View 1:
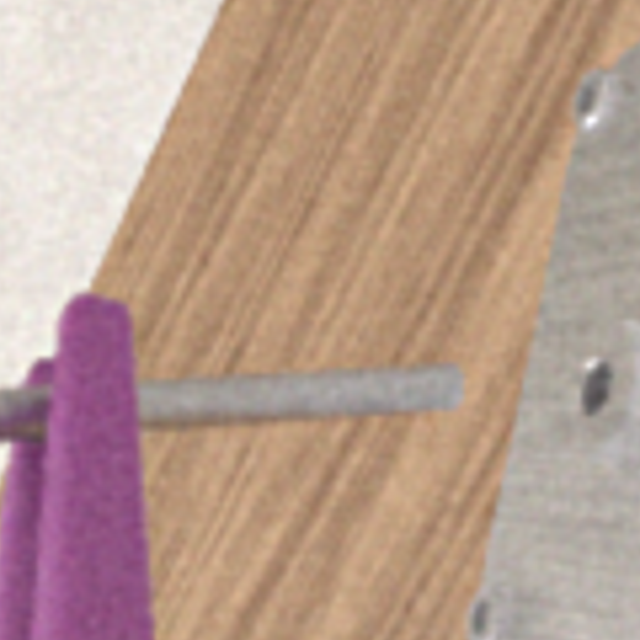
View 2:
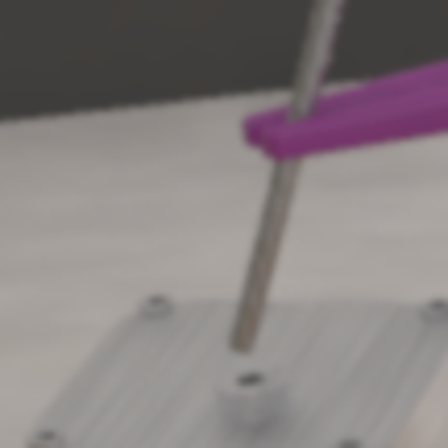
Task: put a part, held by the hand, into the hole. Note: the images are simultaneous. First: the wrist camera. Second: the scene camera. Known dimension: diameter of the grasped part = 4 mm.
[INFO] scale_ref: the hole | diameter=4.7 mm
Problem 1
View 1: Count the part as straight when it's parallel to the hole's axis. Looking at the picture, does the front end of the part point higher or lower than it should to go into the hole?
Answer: higher
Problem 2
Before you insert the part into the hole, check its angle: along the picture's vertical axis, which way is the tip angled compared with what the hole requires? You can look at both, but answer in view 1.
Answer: Up
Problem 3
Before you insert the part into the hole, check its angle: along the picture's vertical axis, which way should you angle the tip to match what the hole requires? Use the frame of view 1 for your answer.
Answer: Down
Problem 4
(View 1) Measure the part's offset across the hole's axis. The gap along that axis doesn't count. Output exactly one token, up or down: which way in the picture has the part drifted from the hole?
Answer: down
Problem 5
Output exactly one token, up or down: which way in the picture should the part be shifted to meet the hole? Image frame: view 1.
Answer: up
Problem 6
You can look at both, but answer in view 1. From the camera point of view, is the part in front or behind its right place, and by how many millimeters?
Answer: Behind, 8.4 mm
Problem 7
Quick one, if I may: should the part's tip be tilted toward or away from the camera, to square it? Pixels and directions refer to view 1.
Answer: Toward
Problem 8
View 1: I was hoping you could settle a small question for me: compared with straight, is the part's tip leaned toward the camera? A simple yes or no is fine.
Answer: No
